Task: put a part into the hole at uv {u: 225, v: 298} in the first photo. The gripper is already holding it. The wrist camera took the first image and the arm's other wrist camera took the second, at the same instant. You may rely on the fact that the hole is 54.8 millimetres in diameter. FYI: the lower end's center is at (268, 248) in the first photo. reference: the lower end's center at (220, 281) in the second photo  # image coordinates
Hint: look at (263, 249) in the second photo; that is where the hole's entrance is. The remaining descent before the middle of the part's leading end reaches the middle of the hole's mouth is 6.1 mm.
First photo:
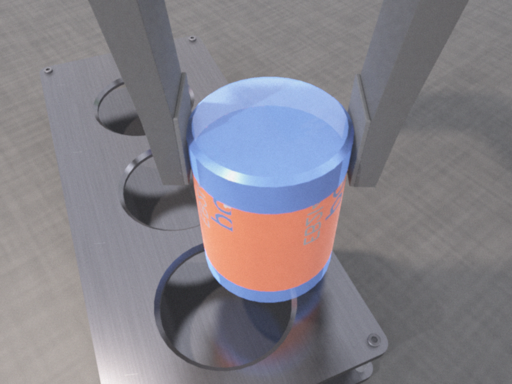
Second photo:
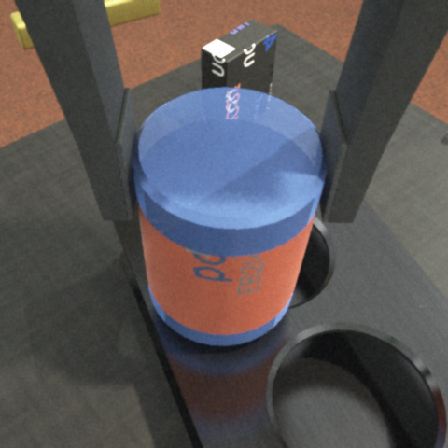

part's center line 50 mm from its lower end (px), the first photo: (269, 165)
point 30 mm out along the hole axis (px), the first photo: (222, 260)
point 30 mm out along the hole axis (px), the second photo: (269, 198)
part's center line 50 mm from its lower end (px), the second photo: (226, 193)
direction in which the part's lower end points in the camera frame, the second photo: [-0.03, 0.60, 0.80]
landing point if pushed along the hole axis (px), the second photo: (220, 290)
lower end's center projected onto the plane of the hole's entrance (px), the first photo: (267, 256)
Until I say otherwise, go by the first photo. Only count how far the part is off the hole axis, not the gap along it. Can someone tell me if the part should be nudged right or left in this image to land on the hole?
It should be nudged left.
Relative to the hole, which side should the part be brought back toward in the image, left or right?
Left
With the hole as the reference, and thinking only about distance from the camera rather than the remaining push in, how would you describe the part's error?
Further from the camera than the target
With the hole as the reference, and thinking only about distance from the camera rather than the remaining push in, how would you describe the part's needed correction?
Closer to the camera
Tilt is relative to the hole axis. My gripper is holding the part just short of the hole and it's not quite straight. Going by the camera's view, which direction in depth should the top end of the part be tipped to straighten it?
Toward the camera
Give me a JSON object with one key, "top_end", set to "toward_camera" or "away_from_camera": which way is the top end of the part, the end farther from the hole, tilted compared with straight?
{"top_end": "away_from_camera"}
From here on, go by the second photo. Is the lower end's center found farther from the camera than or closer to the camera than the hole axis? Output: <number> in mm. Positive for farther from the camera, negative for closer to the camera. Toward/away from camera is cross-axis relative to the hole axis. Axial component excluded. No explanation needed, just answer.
-21.9
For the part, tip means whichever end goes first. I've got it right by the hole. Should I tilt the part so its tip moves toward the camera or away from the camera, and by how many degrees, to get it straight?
Tip toward the camera, 2°
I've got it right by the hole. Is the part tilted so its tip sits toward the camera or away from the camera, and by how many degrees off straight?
Tip away from the camera, 2°
